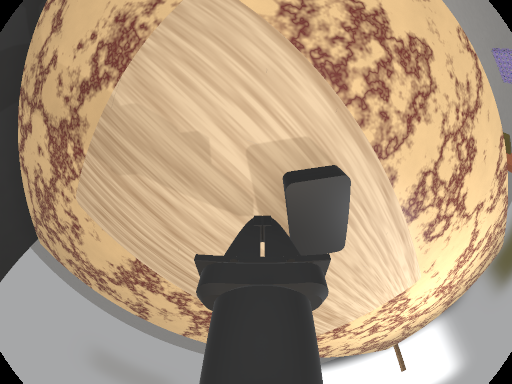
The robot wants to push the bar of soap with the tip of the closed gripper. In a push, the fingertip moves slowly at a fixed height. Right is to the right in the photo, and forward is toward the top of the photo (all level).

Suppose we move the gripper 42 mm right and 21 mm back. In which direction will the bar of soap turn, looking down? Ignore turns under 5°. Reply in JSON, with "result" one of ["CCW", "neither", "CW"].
{"result": "CCW"}

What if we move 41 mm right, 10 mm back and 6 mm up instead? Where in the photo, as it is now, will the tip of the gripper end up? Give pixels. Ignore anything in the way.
[308, 236]

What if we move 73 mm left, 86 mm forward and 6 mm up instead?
[163, 126]

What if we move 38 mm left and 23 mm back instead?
[221, 242]

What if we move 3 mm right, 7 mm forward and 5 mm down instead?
[265, 213]
